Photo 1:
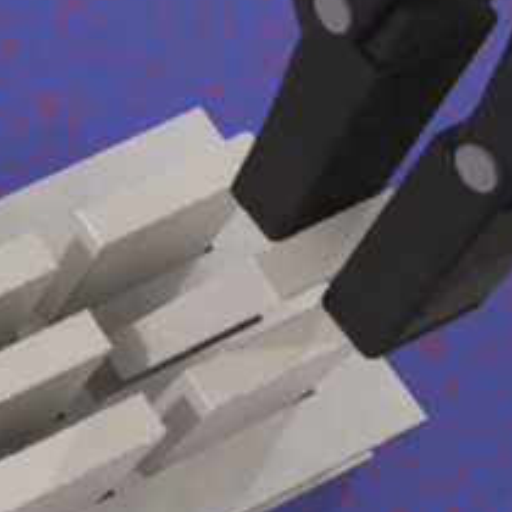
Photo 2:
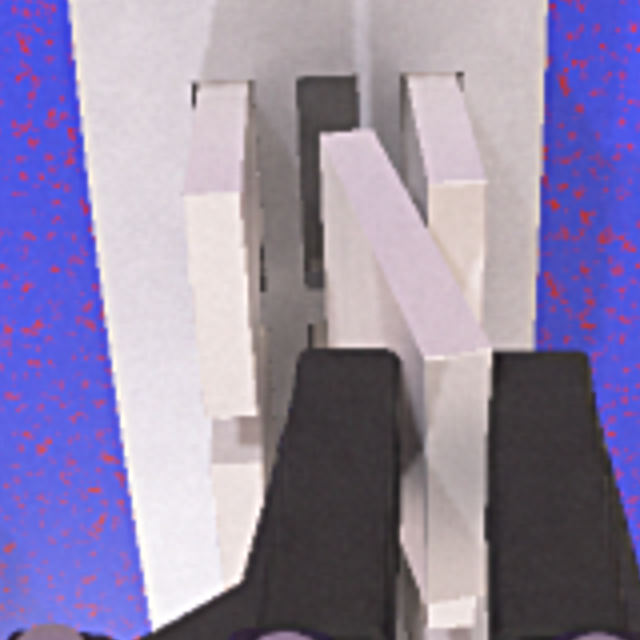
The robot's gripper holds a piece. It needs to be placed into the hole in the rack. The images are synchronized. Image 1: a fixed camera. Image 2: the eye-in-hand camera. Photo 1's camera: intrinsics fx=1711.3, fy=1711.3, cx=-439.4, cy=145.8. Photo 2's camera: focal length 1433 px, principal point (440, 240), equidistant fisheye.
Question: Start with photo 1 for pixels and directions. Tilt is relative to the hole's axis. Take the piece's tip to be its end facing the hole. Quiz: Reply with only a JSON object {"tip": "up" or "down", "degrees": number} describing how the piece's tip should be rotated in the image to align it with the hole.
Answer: {"tip": "down", "degrees": 8.2}
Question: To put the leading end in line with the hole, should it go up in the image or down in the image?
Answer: up
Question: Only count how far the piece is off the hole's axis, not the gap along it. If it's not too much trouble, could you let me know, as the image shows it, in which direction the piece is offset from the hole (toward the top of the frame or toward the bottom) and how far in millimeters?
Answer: Toward the bottom of the frame, 1.8 mm
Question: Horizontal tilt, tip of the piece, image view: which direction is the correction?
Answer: Right
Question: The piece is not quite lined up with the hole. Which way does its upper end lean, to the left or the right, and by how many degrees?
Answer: To the right, 4.3°
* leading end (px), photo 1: (194, 321)
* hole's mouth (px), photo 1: (166, 339)
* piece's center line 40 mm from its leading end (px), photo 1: (344, 241)
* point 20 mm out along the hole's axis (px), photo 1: (213, 285)
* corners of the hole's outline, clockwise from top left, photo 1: (67, 358), (234, 277), (264, 319), (95, 402)
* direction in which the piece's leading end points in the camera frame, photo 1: [-0.06, 0.31, 0.95]
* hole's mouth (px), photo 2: (330, 186)
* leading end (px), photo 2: (348, 240)
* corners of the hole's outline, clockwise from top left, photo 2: (295, 77), (358, 74), (363, 287), (305, 290)
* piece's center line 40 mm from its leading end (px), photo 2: (443, 454)
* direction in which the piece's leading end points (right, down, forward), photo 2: [-0.26, -0.46, 0.85]
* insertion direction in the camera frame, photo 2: [-0.10, -0.48, 0.87]
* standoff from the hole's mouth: 1.18 cm
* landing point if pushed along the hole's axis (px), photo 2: (344, 192)
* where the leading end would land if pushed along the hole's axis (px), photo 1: (167, 351)
